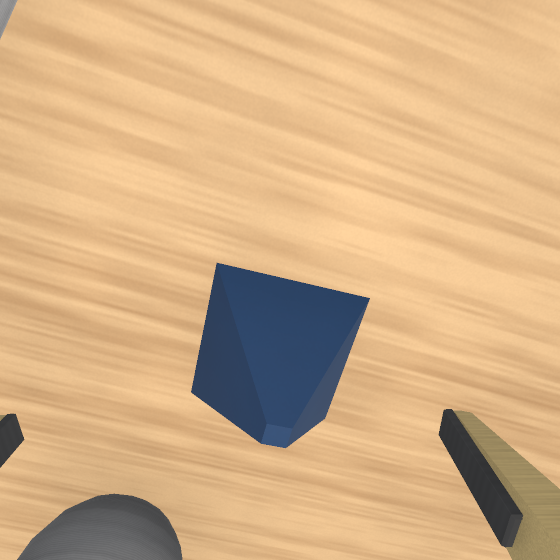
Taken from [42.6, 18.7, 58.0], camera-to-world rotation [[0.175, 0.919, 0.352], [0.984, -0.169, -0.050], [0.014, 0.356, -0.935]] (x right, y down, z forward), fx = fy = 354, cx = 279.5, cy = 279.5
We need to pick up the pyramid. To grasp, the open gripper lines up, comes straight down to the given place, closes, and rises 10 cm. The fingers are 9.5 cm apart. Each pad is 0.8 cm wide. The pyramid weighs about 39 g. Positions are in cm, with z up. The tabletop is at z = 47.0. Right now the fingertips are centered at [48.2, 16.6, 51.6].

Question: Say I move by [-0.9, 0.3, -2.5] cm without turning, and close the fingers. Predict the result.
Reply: It slips out as the fingers close.

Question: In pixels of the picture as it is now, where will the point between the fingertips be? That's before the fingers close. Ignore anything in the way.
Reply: [245, 331]

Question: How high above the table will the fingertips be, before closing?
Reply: 2.1 cm
